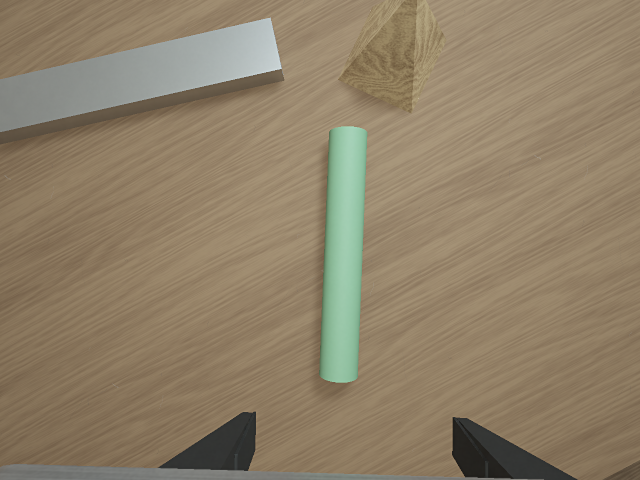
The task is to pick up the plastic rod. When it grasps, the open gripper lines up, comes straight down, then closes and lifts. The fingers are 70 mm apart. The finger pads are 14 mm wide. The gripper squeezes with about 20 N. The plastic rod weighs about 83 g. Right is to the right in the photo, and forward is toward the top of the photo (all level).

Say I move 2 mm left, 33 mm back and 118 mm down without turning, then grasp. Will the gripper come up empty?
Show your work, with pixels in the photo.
Open fingertips: (288, 387) and (388, 390)
Their height above the table: 10 mm
Way in: clear.
Between the pads: nothing. They close 4 mm to the side of it.
Answer: Yes.

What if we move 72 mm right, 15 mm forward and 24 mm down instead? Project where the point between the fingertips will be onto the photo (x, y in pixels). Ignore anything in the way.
(519, 369)

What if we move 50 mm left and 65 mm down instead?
(254, 367)

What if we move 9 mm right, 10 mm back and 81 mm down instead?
(358, 376)
